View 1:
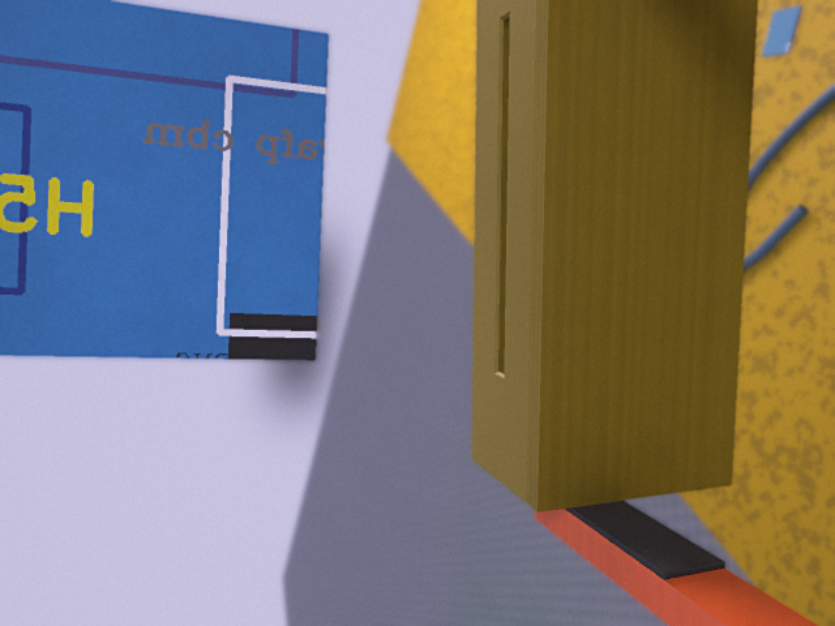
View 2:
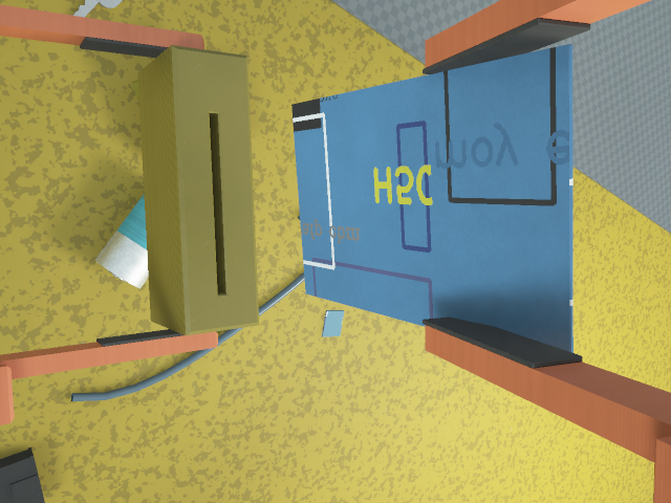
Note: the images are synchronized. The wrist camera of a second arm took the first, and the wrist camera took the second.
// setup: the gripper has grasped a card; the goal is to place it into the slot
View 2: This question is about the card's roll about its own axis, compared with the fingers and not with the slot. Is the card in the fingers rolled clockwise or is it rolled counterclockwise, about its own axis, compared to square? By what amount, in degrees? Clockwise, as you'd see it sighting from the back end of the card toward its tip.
5 deg counterclockwise

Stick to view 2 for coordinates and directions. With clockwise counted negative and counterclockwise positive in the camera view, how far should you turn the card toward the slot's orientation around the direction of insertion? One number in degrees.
-5°

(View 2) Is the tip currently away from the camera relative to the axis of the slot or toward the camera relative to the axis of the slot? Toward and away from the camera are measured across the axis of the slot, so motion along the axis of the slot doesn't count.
Away

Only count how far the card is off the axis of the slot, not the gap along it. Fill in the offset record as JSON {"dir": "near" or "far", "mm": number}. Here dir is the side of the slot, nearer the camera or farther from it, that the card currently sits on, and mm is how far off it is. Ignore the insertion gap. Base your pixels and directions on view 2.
{"dir": "far", "mm": 13.8}

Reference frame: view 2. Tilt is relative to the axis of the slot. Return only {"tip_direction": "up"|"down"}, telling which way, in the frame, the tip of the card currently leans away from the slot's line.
{"tip_direction": "up"}

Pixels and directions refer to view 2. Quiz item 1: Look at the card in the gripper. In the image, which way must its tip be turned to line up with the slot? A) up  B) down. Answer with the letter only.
B

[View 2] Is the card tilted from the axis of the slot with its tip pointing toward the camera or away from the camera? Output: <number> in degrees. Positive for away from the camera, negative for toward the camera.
-1

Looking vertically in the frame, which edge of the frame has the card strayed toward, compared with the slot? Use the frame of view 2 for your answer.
The bottom edge

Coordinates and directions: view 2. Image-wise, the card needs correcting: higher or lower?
Higher

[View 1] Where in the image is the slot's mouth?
(501, 200)

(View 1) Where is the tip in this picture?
(322, 198)

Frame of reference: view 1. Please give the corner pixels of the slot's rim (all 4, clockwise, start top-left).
(500, 20), (508, 15), (502, 375), (495, 371)

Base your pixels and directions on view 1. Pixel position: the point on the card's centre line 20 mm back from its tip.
(195, 187)

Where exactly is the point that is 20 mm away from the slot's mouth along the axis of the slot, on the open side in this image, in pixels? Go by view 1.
(380, 198)

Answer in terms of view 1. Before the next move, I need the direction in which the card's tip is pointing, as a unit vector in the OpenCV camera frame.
[0.95, 0.04, 0.30]

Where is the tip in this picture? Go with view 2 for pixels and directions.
(299, 201)

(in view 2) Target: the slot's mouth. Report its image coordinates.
(218, 204)

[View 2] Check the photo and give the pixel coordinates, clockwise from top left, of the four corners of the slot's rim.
(209, 112), (218, 113), (226, 293), (218, 294)

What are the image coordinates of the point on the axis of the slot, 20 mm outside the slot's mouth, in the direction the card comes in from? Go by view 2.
(246, 201)

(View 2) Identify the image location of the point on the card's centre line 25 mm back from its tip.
(352, 203)

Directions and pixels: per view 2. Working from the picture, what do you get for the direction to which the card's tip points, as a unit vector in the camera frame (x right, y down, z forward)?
[-0.59, -0.09, 0.81]

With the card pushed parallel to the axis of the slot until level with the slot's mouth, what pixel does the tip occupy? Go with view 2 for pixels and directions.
(259, 205)

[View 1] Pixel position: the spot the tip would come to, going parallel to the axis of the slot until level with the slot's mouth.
(469, 200)

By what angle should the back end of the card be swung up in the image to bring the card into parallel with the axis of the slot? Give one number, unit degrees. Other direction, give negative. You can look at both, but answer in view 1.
-4

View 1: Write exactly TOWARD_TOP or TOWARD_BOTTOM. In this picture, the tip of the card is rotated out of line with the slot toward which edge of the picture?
TOWARD_BOTTOM
